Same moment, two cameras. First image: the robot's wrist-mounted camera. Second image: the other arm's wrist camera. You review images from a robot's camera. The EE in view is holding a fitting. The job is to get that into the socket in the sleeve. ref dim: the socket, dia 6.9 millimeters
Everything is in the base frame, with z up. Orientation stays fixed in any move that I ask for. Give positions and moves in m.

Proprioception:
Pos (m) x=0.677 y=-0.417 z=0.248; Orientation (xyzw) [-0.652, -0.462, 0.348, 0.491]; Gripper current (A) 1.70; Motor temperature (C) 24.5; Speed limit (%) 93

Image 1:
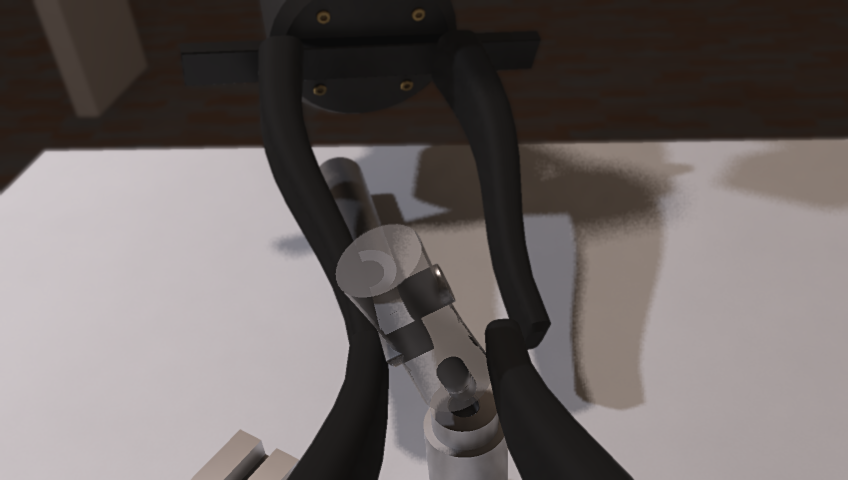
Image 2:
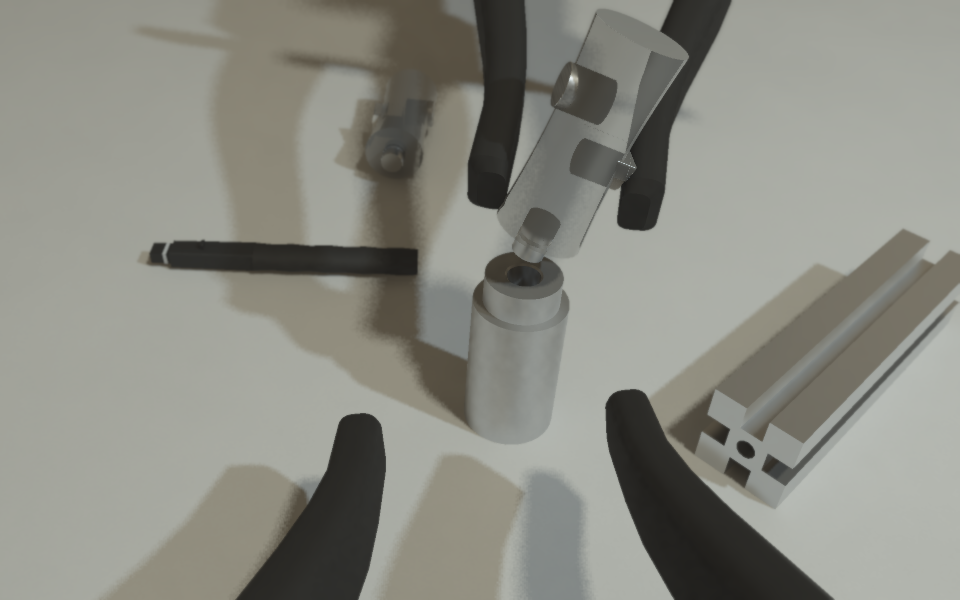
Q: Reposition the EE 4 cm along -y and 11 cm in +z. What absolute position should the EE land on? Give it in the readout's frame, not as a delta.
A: x=0.677 y=-0.457 z=0.358
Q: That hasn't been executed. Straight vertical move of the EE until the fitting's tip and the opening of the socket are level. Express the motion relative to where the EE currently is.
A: x=0.000 y=0.000 z=-0.005
